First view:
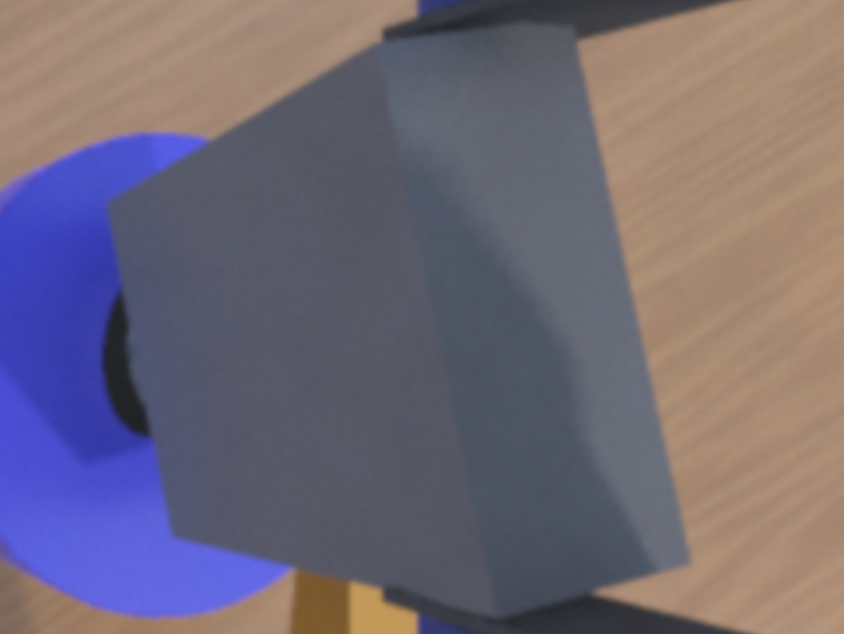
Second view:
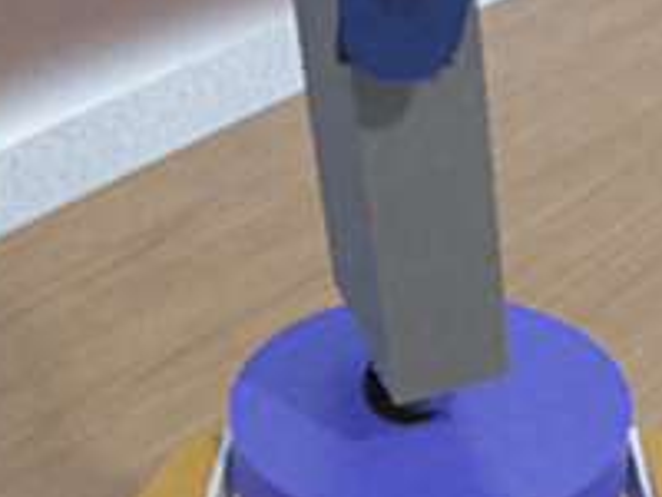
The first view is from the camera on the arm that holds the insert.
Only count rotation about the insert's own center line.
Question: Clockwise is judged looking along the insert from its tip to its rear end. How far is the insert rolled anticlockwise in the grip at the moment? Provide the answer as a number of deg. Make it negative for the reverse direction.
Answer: -10
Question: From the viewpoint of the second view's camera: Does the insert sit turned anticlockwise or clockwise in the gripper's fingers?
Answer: anticlockwise
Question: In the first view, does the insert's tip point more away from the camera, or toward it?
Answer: away
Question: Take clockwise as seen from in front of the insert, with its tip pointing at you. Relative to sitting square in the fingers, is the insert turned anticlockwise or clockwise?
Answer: clockwise
